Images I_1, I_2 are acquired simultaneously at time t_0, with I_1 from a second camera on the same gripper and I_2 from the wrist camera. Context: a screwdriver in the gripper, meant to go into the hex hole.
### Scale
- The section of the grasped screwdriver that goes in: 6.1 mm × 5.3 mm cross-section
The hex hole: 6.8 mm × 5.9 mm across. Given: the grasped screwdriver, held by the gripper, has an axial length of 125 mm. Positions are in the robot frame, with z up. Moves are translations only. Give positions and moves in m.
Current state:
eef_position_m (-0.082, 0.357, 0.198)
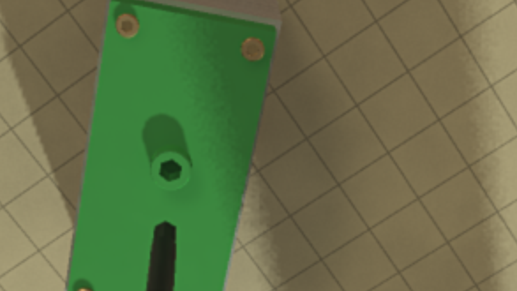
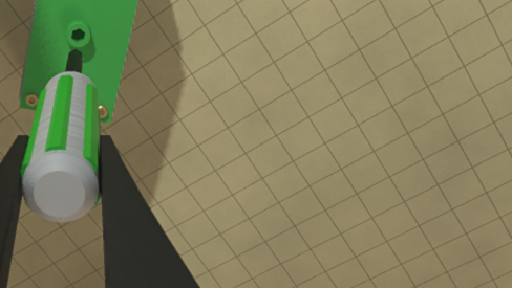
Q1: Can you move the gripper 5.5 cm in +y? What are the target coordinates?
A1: (-0.082, 0.412, 0.198)
